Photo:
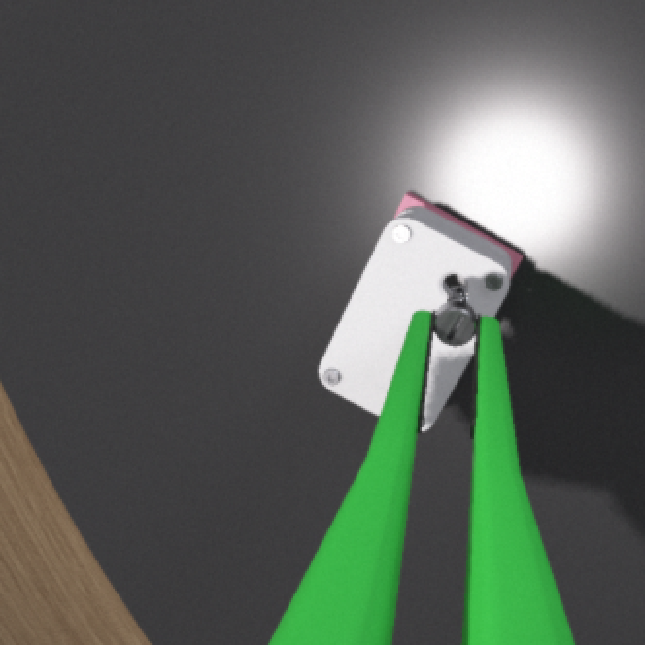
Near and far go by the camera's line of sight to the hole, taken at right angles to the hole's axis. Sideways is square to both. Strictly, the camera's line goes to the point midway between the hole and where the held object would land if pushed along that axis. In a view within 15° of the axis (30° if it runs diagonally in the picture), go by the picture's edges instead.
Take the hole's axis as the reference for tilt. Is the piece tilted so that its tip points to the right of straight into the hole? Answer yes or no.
no
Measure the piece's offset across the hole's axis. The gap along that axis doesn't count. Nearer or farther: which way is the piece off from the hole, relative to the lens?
Nearer
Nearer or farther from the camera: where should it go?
farther
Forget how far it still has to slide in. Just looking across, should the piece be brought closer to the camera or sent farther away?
farther away
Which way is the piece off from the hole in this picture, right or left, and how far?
Right, 2.2 mm
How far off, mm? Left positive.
-2.2 mm
